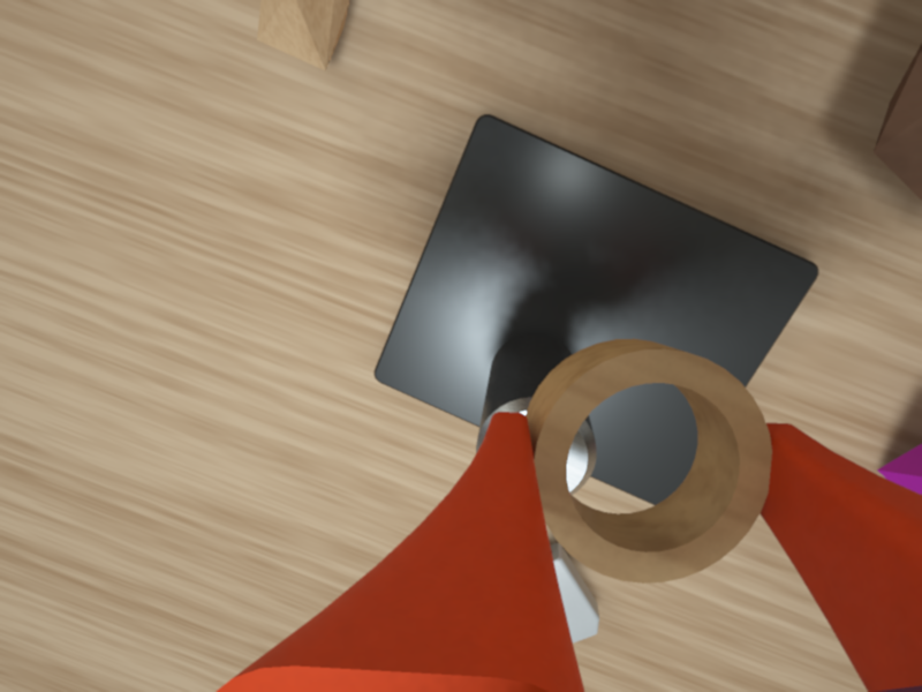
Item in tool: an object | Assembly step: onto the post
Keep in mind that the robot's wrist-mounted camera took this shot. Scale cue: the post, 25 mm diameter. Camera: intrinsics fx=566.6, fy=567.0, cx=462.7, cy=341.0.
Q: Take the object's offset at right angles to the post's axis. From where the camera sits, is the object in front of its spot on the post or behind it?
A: in front
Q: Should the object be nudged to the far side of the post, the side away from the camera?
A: Yes
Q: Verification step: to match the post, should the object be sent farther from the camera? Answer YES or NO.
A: YES
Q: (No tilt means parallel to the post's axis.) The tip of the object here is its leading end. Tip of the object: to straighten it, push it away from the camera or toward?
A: Toward
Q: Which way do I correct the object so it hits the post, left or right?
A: left
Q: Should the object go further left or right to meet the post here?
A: left
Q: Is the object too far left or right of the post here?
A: right
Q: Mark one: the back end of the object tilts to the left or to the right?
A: right
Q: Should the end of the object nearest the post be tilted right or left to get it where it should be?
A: right
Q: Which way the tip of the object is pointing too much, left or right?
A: It points too much to the left.
